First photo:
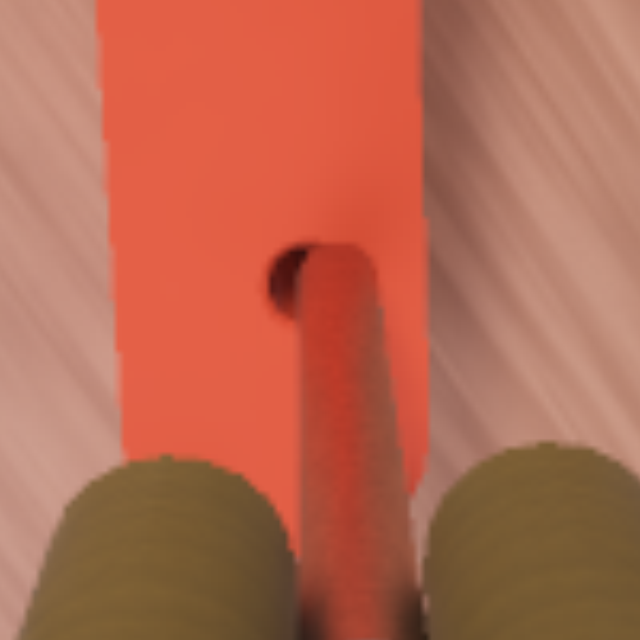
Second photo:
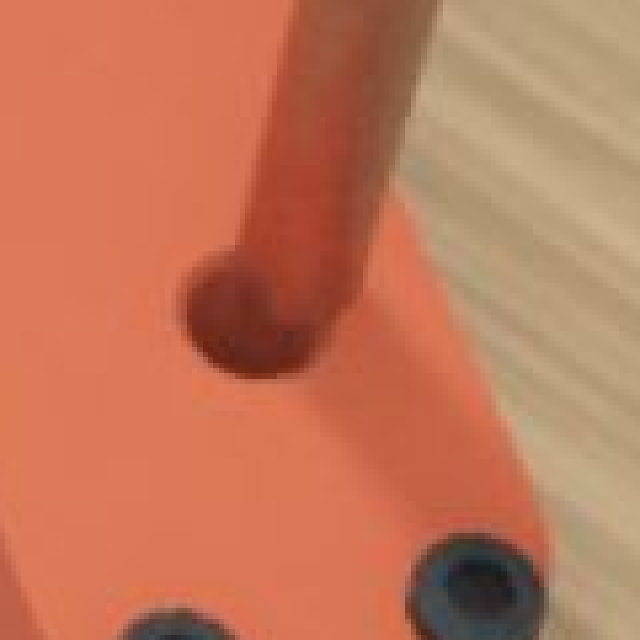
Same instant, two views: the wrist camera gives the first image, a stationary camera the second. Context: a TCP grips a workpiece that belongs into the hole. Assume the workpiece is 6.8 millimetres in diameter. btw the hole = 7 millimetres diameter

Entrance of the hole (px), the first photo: [308, 287]
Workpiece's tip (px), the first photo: [338, 280]
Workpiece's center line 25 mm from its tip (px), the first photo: [345, 387]
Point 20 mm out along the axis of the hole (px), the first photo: [305, 370]
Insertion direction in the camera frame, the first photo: [-0.03, -0.19, 0.98]
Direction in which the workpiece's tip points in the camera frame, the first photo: [-0.04, -0.19, 0.98]
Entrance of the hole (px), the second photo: [254, 314]
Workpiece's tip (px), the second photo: [297, 269]
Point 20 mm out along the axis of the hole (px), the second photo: [303, 93]
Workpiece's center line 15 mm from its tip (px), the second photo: [340, 102]
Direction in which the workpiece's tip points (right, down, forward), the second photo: [-0.03, 0.58, 0.81]
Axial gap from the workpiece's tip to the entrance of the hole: 1.7 mm
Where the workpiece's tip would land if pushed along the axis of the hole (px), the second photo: [293, 287]
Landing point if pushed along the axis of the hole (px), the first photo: [338, 274]
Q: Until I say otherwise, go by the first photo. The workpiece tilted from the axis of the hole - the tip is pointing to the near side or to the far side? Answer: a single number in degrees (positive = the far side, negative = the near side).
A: +0.1
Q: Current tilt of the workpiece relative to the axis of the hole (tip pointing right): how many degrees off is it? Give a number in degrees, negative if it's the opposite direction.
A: -1.0
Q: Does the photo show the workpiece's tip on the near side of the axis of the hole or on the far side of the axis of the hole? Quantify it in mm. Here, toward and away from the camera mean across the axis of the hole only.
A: Near side, 1.2 mm
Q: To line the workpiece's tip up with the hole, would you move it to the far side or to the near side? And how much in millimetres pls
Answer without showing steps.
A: Far side, 1.2 mm
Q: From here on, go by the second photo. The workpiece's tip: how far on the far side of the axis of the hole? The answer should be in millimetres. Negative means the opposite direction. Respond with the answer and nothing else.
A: +2.2
